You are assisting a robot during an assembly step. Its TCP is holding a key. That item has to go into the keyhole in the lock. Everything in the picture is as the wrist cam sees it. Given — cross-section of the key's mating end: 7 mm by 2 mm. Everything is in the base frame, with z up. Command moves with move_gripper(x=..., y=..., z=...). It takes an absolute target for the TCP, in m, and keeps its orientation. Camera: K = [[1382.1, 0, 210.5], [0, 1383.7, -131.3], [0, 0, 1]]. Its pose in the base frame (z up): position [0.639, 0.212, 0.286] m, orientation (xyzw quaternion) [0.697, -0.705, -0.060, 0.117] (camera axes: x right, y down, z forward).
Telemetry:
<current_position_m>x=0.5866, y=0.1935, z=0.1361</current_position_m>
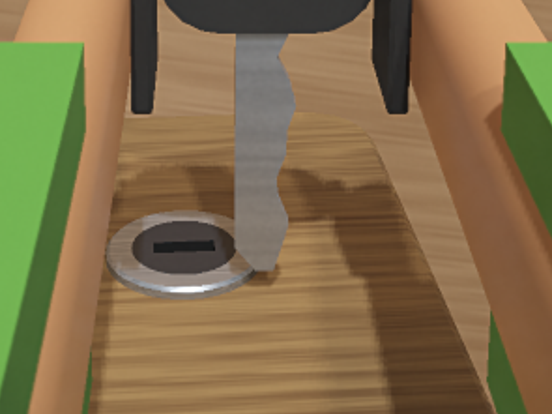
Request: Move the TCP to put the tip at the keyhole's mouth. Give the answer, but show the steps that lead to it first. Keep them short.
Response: Now at x=0.5866, y=0.1935, z=0.1361
Move by x=-0.0017, y=0.0090, z=-0.0081
x: 0.5866 - 0.0017 = 0.5849
y: 0.1935 + 0.0090 = 0.2025
z: 0.1361 - 0.0081 = 0.1280
Final answer: move_gripper(x=0.5849, y=0.2025, z=0.1280)
